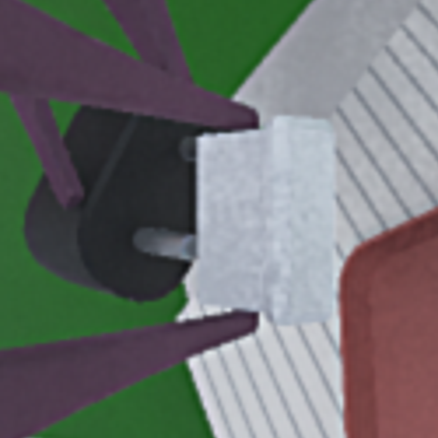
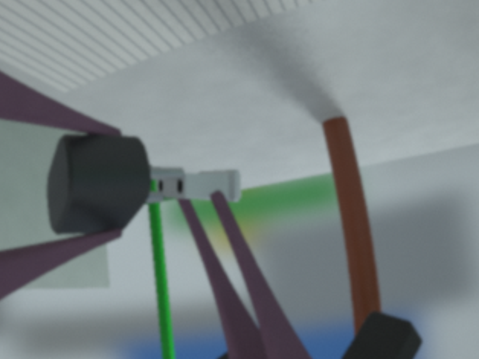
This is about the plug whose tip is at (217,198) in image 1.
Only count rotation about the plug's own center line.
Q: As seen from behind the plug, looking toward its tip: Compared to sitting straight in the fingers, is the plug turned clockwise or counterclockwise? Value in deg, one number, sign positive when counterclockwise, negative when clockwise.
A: +28
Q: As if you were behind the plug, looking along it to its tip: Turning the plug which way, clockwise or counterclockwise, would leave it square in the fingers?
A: clockwise
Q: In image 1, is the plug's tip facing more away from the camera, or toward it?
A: toward
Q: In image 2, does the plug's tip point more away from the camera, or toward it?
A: away
